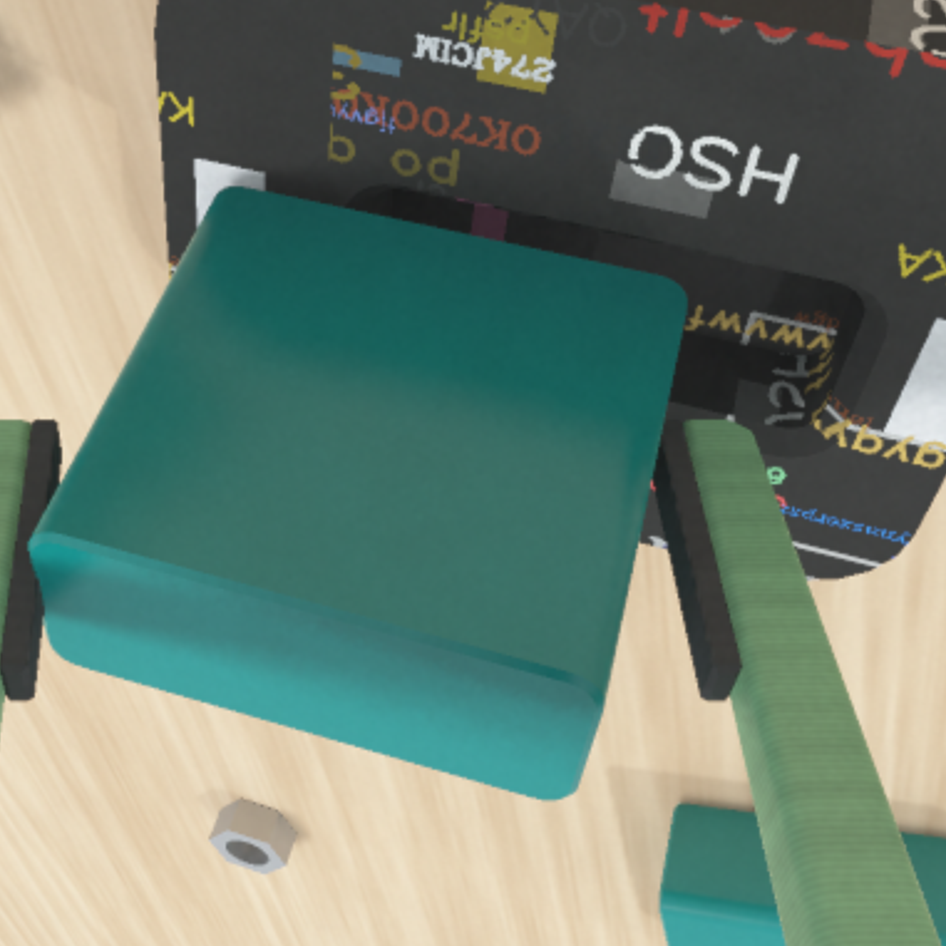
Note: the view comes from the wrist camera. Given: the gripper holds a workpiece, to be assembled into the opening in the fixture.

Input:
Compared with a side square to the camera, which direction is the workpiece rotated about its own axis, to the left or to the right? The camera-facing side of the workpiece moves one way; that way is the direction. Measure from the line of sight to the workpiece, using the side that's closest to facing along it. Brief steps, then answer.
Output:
Across its leading end, its midline runs from [221, 250] to [668, 350]
Square to the camera, that would run from [223, 223] to [657, 376]
So it's rolled about 10° to the left
So: Left
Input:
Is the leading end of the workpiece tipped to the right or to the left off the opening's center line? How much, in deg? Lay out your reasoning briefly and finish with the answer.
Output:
Leading end at [437, 298]
30 mm back along its center line: [350, 539]
If it were straight, that would be at [347, 537]
The difference has a component of 3.0 px to the right
At about 12.17 px/mm, that's 3.0 / 12.17 = 0.2 mm
Its tail end leans asin(0.2 / 30) = 0° that way
So: 0 degrees
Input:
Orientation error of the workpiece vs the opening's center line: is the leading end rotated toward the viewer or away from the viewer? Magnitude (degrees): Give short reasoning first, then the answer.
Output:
If it were straight, the workpiece would be seen about 44° from end-on
It's seen about 44° from end-on
Its tail end leans 44 - 44 = 0°
So: 0 degrees
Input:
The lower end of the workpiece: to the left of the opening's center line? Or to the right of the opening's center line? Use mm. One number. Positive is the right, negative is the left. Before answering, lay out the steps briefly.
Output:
Leading end at [437, 298], opening at [592, 324]
Gap along the axis ≈ 1.5 mm
Pushed straight in, it lands at [441, 288]
Its miss has a component of 154.2 px to the left
Scale that way ≈ 10.69 px/mm
Offset = 154.2 / 10.69 = 14.4 mm
So: -14.4
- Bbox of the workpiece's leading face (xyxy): [219, 182, 687, 412]
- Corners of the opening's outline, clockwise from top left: [364, 195], [873, 305], [812, 450], [354, 341]
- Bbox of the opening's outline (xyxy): [354, 195, 873, 450]
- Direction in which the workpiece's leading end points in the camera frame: [0.31, -0.72, 0.62]
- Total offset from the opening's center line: 14.5 mm
